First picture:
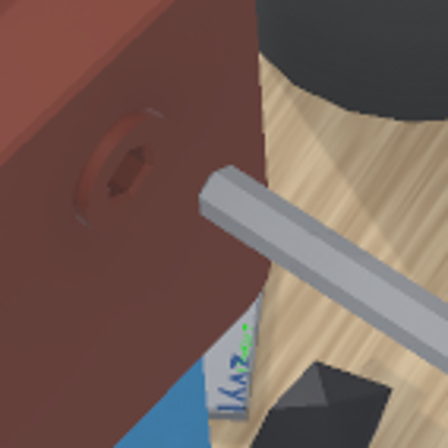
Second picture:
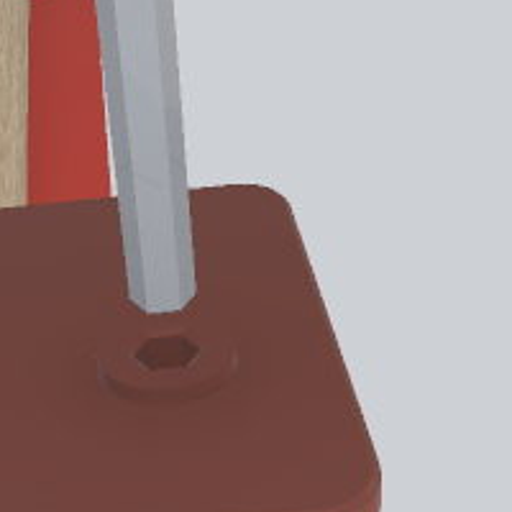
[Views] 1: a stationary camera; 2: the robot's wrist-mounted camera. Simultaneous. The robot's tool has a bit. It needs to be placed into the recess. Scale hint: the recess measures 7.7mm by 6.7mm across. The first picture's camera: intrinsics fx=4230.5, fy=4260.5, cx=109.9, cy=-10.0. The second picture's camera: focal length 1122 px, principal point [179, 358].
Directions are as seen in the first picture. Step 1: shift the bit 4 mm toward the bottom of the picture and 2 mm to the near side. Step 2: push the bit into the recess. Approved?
Yes. It's already straight, so go ahead.
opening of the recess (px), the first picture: [130, 174]
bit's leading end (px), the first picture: [213, 187]
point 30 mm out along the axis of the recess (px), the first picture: [323, 299]
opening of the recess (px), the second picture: [166, 347]
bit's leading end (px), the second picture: [163, 299]
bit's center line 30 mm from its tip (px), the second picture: [135, 17]
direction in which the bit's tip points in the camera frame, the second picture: [0.07, 0.82, 0.57]
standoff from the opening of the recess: 9 mm
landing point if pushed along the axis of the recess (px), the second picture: [170, 370]
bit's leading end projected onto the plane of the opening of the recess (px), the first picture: [155, 150]
